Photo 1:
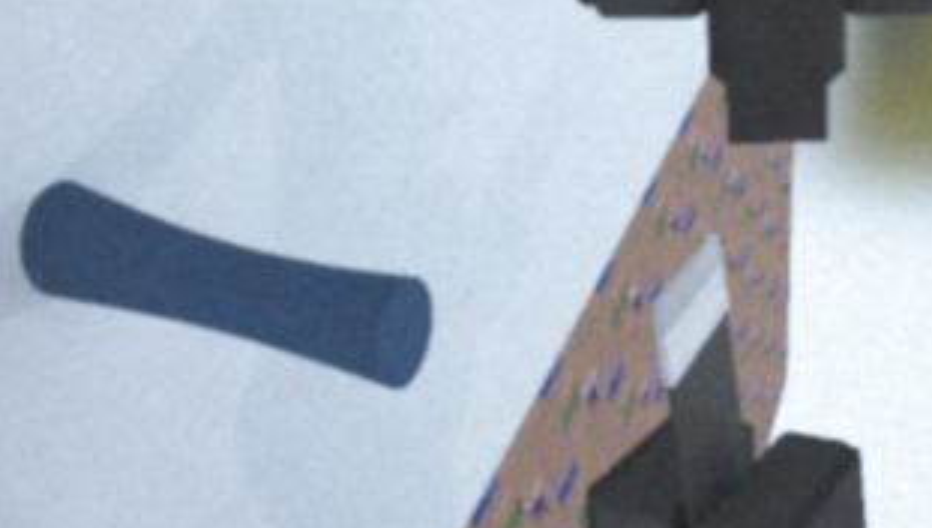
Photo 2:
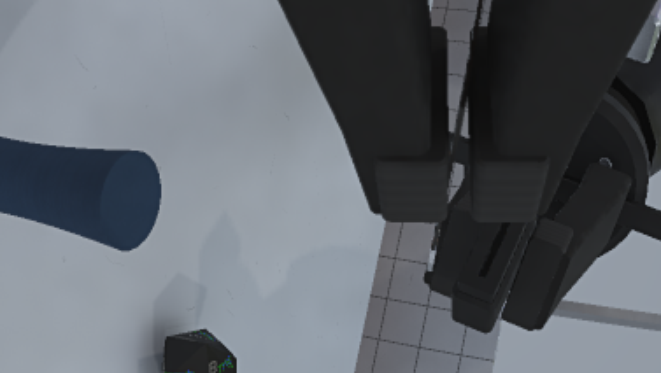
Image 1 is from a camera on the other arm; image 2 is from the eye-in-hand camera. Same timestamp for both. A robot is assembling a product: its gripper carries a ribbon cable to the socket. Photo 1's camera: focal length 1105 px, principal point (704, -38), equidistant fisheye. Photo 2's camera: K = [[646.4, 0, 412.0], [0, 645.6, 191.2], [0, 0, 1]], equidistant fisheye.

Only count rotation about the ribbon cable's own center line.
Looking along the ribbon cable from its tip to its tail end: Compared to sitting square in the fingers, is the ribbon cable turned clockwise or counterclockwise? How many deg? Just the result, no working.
counterclockwise, 9°
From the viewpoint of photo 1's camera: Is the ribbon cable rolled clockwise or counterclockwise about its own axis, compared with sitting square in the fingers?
counterclockwise
